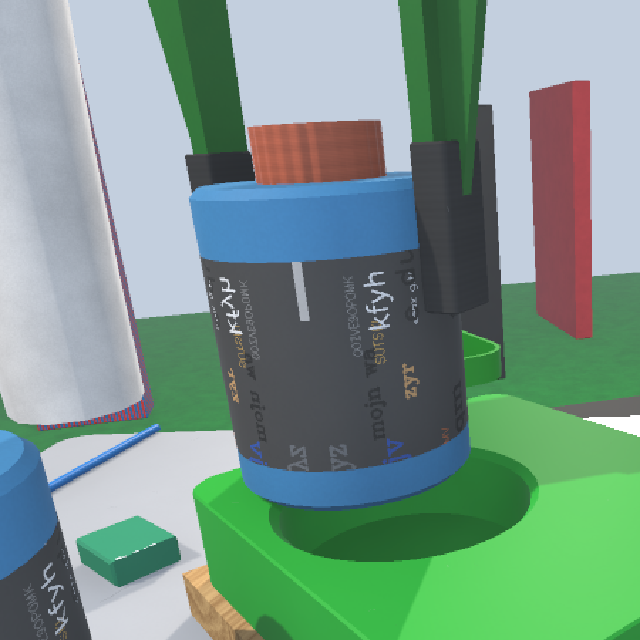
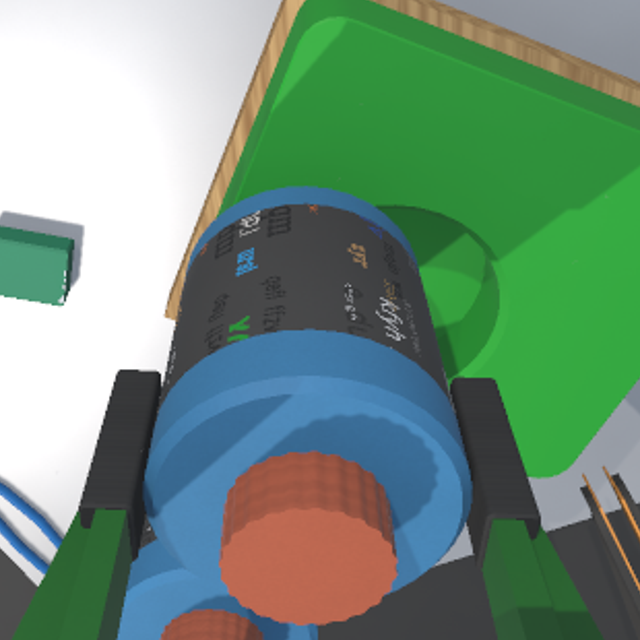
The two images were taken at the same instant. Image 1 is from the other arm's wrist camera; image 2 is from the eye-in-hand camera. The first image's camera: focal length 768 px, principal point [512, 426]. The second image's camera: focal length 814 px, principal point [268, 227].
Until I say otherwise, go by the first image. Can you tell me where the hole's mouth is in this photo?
[406, 493]

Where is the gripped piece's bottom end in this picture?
[360, 462]

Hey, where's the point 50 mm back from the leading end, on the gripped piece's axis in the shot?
[335, 273]

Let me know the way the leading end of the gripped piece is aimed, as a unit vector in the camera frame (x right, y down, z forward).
[0.05, 0.93, 0.36]

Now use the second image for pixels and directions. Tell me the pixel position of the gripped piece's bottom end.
[302, 286]

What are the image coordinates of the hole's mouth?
[384, 314]

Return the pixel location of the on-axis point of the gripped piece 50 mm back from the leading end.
[305, 425]

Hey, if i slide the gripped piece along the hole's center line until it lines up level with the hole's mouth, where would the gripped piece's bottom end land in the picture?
[301, 284]

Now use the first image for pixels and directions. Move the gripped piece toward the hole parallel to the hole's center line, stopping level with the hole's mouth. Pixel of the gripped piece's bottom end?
[360, 466]

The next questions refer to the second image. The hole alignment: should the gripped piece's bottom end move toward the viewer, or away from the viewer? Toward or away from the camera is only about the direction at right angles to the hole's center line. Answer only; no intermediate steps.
away

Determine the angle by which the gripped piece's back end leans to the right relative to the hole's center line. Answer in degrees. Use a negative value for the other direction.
0

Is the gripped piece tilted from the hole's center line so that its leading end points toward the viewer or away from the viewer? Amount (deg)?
toward, 1 deg

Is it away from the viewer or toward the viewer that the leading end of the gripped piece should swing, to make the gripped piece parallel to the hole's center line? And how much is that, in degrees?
away, 1 deg

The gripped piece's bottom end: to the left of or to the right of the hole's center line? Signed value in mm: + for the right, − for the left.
-20

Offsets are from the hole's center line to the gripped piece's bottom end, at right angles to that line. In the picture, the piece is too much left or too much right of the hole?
Too much left

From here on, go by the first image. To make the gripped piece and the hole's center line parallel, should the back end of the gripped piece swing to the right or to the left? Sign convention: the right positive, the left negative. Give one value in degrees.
0
